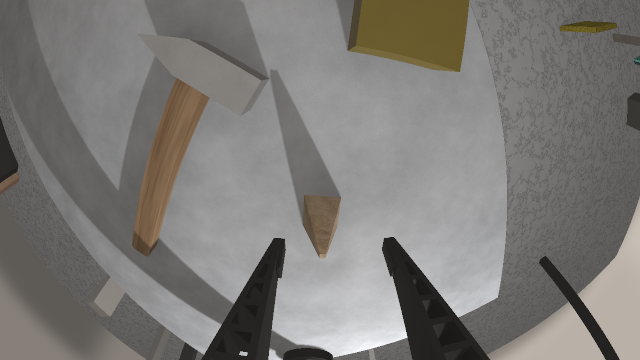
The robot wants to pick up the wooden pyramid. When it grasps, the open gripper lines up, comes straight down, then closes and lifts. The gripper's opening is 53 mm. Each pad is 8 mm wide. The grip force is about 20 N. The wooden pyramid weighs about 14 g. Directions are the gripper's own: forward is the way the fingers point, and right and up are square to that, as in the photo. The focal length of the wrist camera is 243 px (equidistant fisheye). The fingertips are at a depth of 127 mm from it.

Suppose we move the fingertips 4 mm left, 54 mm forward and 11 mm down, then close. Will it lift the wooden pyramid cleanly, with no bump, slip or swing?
No

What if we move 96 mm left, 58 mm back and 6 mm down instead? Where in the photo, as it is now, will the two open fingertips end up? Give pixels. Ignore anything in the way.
[97, 304] and [175, 332]

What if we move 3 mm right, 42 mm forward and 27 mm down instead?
[298, 235] and [368, 234]
